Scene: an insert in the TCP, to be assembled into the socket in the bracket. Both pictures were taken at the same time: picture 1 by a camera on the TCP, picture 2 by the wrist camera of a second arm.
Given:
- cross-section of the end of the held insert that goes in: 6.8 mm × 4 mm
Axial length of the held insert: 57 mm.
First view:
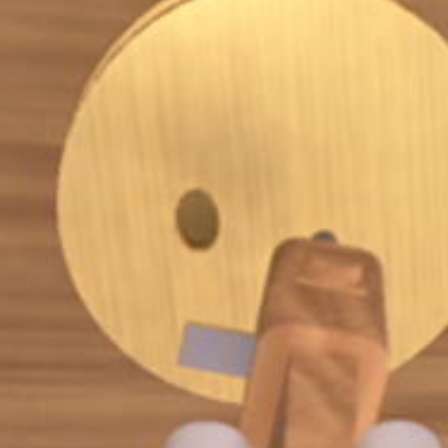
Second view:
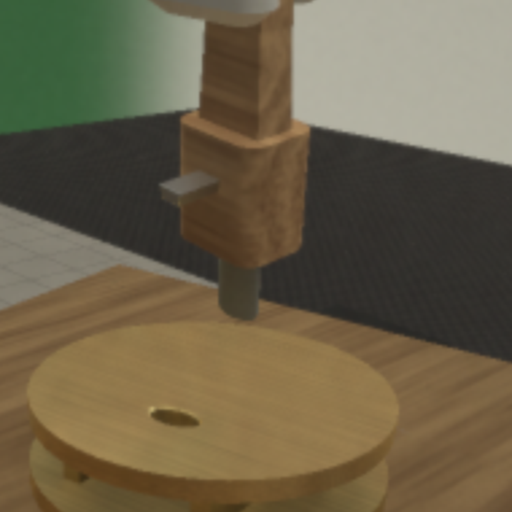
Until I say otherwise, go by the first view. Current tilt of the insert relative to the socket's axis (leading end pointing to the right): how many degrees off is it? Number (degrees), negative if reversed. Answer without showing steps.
10

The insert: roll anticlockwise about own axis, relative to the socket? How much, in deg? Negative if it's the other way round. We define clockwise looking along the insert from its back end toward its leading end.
-16

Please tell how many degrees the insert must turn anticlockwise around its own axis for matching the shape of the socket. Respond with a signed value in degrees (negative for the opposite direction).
16

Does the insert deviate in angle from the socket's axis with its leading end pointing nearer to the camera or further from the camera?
Nearer

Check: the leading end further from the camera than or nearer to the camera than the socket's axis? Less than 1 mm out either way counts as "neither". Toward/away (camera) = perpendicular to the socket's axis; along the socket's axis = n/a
Further

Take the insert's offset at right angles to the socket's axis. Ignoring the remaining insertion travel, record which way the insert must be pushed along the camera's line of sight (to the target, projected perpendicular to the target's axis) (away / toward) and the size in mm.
Toward, 2.8 mm
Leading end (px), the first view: (320, 257)
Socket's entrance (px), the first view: (197, 221)
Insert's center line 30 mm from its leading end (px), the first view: (310, 435)
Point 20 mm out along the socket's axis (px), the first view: (203, 295)
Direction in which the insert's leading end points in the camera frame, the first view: [-0.02, -0.28, 0.96]
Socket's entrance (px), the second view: (174, 416)
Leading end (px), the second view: (237, 310)
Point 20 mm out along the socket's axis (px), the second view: (180, 272)
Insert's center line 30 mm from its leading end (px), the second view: (245, 91)
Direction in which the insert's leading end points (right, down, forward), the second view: [0.03, 0.81, 0.59]
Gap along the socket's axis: 11.7 mm
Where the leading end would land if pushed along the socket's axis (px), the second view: (232, 388)
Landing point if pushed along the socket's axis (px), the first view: (306, 218)
